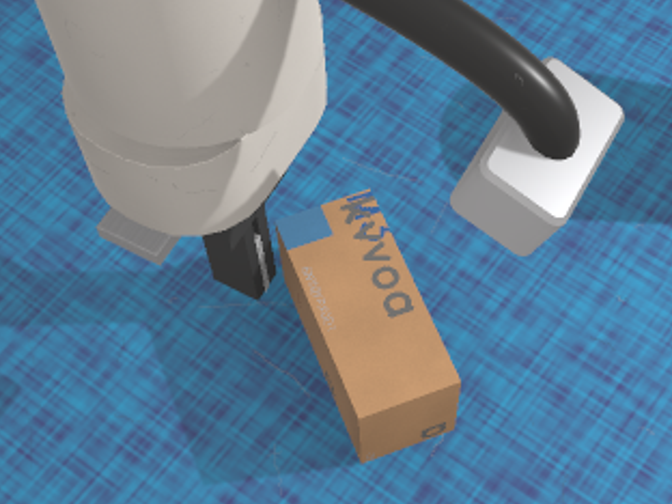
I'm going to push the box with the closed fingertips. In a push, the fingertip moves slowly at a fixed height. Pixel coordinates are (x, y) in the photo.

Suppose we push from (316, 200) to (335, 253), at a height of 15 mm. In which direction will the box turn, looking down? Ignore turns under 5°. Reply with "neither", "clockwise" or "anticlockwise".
neither

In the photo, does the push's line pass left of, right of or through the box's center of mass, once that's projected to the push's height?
Through it

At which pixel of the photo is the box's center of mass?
(365, 326)
